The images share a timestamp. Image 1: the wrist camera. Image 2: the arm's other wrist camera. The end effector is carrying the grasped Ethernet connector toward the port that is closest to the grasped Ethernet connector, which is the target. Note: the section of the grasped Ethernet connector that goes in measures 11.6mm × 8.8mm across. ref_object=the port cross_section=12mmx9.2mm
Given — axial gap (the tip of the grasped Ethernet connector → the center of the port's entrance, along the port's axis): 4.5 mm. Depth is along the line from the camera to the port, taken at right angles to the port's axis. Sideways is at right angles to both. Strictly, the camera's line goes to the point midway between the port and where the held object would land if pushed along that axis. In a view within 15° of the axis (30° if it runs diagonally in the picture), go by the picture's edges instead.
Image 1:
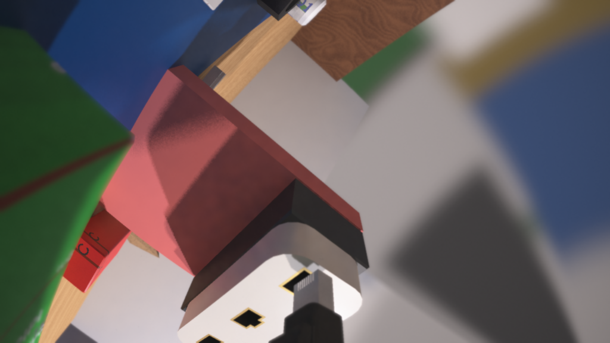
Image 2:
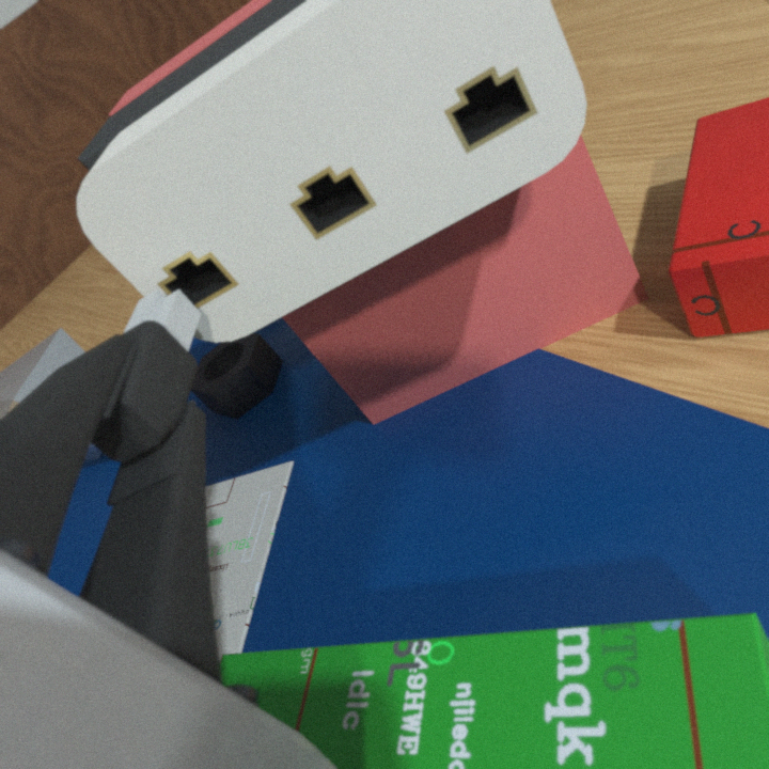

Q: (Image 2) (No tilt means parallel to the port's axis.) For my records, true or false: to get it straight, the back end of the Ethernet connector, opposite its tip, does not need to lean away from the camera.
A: False

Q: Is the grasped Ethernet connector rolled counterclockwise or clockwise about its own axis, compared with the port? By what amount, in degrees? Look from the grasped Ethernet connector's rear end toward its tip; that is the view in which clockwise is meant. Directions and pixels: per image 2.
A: 0 degrees

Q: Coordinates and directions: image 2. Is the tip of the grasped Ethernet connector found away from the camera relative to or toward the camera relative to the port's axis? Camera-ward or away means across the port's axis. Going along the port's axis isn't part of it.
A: away

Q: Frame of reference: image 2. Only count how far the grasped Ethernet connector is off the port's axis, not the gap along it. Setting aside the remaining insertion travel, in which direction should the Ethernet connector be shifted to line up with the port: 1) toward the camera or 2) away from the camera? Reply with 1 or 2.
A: 1
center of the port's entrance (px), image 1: (300, 282)
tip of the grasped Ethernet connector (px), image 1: (313, 281)
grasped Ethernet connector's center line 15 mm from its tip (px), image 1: (313, 317)
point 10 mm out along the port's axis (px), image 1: (298, 304)
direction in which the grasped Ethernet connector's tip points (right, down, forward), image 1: [0.02, -0.47, 0.88]
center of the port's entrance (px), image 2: (198, 284)
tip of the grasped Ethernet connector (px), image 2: (168, 314)
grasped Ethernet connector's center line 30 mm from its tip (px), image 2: (129, 409)
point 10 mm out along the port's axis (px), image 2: (189, 311)
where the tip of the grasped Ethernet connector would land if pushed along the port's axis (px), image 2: (172, 301)
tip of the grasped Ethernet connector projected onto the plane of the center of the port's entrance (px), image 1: (313, 272)

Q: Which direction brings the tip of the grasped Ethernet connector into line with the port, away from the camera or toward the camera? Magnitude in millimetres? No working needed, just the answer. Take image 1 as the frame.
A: away, 5.8 mm
